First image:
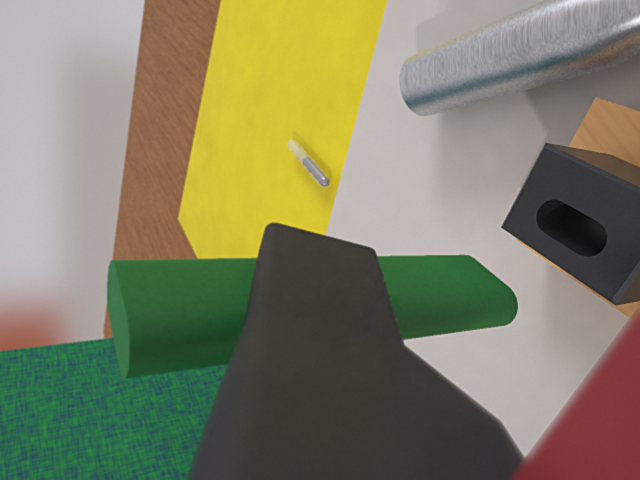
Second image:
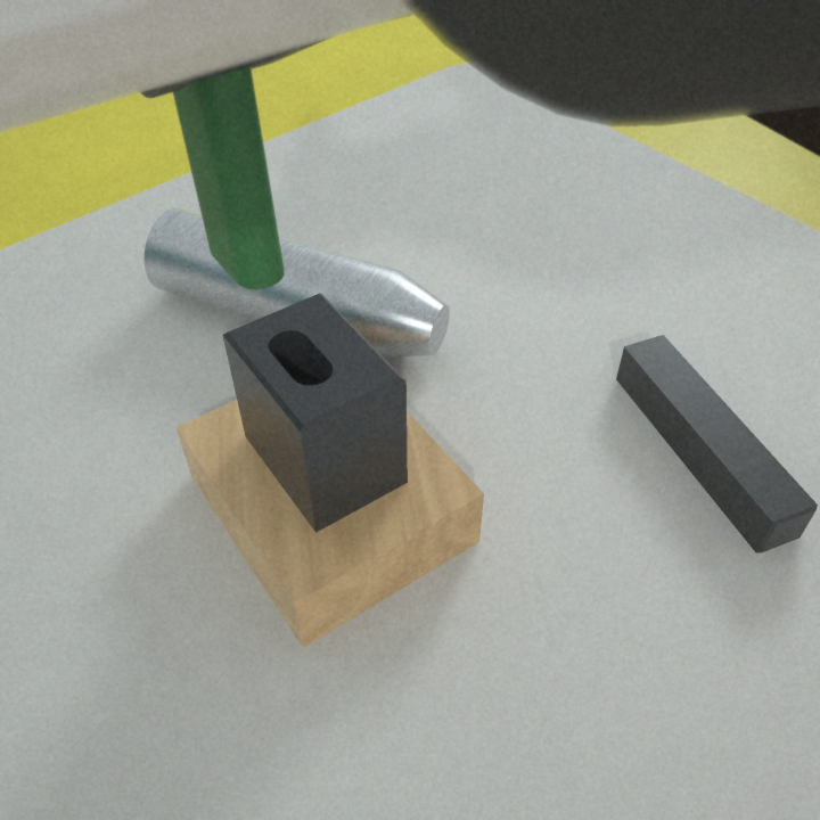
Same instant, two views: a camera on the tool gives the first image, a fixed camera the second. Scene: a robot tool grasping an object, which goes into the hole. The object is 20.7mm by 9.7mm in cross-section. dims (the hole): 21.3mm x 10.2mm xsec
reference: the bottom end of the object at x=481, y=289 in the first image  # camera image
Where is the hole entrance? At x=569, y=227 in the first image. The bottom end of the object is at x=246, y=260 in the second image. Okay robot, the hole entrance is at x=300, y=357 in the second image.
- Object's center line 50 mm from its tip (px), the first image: x=291, y=302
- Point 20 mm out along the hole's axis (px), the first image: x=527, y=227
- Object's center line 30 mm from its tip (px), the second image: x=217, y=117
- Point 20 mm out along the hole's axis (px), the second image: x=291, y=292
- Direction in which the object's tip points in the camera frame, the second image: [0.03, 0.70, 0.71]
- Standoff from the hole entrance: 0.0389 m
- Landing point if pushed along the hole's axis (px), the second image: x=271, y=396
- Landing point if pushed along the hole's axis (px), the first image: x=571, y=278
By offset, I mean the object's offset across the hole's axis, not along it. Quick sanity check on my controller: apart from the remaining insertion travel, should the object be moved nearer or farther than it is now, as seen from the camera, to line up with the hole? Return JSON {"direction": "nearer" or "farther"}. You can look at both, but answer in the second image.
{"direction": "farther"}
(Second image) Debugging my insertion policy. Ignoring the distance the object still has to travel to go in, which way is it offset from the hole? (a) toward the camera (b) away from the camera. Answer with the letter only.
a
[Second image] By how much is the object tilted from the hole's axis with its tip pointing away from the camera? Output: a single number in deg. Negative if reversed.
-2
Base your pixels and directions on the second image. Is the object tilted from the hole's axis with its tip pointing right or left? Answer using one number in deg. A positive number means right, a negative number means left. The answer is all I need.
+1
